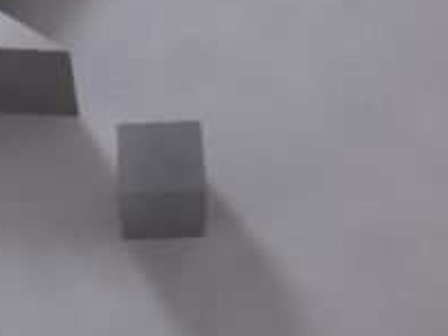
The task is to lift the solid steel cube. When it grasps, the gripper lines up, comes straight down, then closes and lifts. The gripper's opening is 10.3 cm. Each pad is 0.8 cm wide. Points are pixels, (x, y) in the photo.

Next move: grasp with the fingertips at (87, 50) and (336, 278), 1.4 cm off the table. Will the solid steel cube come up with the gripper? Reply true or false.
false
